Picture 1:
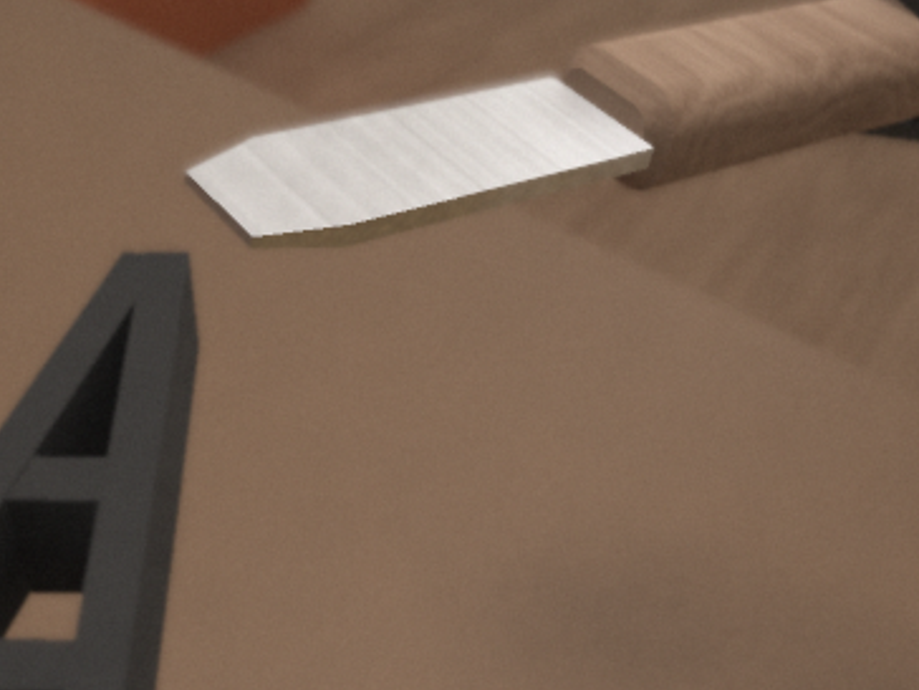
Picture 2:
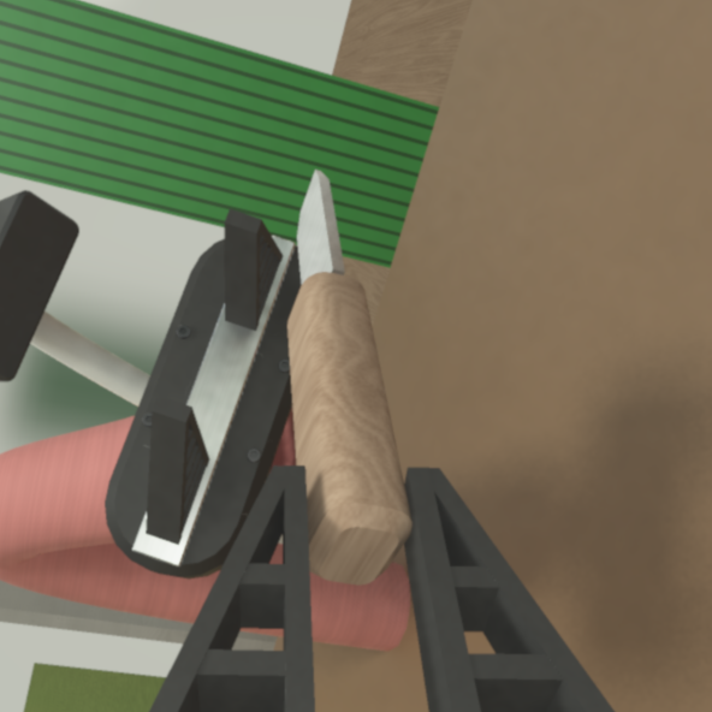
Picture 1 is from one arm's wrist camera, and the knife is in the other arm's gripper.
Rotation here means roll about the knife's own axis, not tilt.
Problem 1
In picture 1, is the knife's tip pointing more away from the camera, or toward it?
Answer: Toward
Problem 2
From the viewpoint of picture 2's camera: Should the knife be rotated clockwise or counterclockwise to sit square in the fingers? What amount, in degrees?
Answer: 15.9 degrees counterclockwise
